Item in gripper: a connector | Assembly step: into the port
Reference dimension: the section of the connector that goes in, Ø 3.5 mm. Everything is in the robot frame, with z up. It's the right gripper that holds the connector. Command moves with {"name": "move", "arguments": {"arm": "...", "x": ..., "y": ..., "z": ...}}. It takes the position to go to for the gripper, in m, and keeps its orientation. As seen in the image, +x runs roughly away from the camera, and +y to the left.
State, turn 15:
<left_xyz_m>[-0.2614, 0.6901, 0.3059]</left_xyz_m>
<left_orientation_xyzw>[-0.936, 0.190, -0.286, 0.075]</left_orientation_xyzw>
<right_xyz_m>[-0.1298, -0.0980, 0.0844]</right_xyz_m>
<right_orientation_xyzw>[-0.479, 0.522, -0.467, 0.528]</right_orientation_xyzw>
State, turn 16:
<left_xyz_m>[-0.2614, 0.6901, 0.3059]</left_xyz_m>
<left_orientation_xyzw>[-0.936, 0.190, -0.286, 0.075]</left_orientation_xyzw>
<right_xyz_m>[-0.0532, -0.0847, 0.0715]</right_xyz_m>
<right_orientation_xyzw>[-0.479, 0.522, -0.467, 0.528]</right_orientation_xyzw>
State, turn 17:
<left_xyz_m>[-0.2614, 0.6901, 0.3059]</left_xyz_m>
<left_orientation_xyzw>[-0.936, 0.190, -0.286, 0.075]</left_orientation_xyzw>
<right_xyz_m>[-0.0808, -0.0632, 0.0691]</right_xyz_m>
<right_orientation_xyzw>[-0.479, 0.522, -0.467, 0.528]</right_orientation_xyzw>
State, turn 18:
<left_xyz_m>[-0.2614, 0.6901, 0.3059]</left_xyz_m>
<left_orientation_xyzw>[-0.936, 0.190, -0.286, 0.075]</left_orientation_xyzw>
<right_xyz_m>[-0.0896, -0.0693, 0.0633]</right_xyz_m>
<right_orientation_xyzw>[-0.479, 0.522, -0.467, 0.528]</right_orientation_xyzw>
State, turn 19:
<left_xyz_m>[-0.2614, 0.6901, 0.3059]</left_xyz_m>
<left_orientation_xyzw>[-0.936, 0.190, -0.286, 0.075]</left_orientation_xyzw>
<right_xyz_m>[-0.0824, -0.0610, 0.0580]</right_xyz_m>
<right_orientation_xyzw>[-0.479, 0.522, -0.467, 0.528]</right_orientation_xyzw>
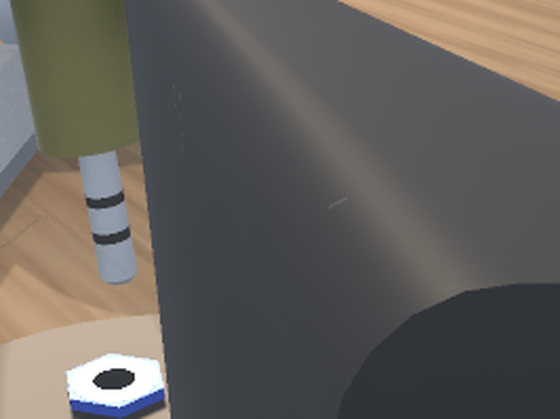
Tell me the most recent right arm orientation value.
[-0.479, 0.522, -0.467, 0.528]

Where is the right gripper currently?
[-0.0824, -0.0610, 0.0580]

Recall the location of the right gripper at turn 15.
[-0.1298, -0.0980, 0.0844]

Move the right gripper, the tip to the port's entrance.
{"name": "move", "arguments": {"arm": "right", "x": -0.0822, "y": -0.0595, "z": 0.0477}}

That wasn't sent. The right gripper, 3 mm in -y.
{"name": "move", "arguments": {"arm": "right", "x": -0.0824, "y": -0.0640, "z": 0.0580}}
